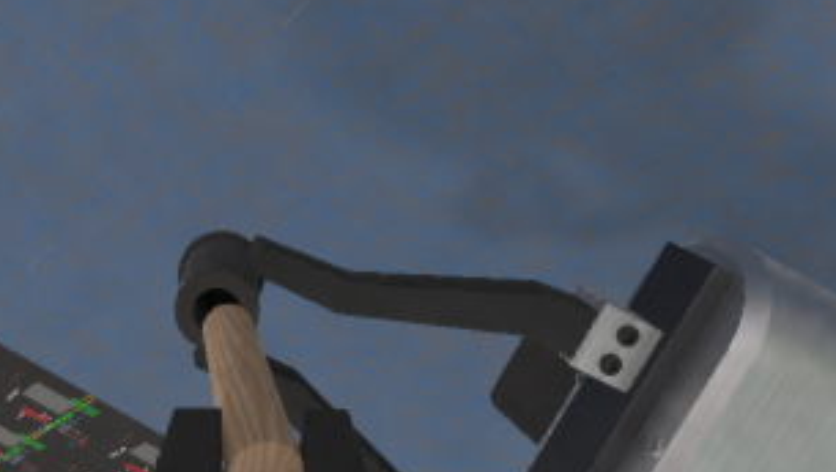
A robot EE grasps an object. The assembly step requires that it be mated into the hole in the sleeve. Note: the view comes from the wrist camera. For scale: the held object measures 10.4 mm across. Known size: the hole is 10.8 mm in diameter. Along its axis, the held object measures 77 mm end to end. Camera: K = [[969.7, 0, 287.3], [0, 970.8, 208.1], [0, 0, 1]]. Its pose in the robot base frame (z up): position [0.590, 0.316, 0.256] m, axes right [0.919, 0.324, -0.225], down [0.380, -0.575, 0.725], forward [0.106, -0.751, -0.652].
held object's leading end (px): (228, 329)
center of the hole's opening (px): (216, 311)
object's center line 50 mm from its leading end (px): (249, 410)
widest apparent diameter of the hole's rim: 49 px
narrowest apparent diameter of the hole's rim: 47 px
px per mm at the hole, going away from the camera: 4.4
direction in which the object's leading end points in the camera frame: [-0.12, -0.13, 0.98]
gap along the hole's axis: 13.3 mm
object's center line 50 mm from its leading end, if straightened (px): (219, 429)
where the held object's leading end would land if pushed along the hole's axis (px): (230, 310)
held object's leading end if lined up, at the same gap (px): (214, 330)
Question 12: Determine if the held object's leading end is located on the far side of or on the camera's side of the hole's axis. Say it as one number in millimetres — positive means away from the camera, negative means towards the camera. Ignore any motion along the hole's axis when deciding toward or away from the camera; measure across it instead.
-0.6
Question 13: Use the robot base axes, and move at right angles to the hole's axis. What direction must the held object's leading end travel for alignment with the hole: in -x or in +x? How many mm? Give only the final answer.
-x, 2.6 mm
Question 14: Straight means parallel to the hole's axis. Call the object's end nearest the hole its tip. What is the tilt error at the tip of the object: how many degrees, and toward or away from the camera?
4° away from the camera
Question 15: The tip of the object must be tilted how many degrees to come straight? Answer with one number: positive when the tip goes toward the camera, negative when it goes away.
+4°
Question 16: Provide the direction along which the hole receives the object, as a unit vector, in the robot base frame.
[0.00, -0.64, -0.77]
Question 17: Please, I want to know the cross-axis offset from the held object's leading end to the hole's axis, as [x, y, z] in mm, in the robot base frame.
[-2.6, -1.1, 0.9]
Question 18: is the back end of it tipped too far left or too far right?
right
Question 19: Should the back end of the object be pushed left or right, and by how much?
Left, 5°
